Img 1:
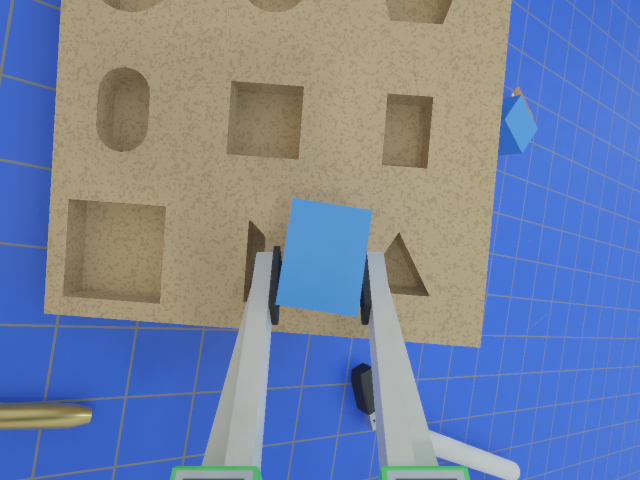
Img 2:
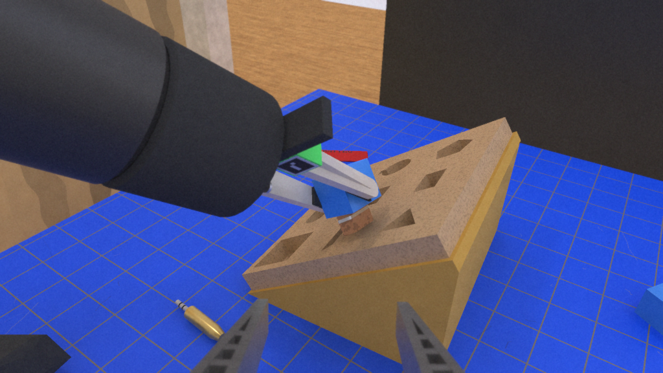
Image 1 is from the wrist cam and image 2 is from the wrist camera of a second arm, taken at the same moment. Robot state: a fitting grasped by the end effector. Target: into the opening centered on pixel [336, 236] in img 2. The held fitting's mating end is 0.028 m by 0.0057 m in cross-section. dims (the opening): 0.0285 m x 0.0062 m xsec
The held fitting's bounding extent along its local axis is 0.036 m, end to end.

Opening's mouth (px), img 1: [254, 262]
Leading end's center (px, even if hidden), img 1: [319, 268]
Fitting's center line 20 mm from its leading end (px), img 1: [322, 262]
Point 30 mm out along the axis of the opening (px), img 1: [238, 271]
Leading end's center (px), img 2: [361, 226]
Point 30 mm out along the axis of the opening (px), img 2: [312, 196]
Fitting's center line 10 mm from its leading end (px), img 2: [355, 210]
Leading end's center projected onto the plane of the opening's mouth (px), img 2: [363, 230]
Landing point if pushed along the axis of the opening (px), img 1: [319, 267]
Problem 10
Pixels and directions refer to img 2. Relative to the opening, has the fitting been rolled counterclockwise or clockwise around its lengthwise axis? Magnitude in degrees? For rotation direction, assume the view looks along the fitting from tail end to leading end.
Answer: 4° clockwise
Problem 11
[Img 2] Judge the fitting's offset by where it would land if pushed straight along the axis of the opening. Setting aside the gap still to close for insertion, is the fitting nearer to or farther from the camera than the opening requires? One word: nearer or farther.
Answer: nearer
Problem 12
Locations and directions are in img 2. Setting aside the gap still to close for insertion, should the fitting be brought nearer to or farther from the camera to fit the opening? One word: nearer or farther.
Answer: farther
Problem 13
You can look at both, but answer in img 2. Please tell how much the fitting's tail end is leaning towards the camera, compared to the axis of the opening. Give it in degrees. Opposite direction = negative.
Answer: -7
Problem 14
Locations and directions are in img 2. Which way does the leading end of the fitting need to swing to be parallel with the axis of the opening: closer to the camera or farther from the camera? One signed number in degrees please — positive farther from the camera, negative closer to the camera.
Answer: 7
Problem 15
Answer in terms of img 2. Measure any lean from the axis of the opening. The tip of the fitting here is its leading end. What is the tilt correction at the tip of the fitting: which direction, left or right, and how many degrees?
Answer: Right, 9°
